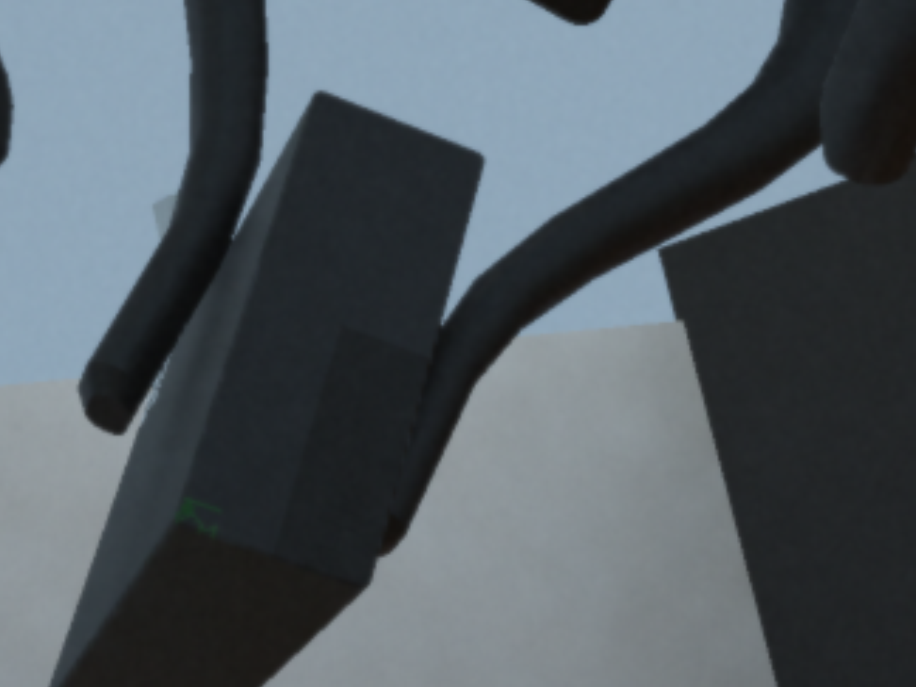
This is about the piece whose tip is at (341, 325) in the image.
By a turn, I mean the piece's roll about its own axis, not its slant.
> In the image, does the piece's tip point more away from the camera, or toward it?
Toward
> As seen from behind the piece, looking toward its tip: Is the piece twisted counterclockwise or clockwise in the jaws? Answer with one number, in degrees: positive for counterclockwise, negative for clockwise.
-10
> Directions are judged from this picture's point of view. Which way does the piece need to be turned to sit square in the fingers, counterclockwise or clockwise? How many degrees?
Clockwise, 10°
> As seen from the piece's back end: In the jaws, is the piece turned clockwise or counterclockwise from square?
Clockwise
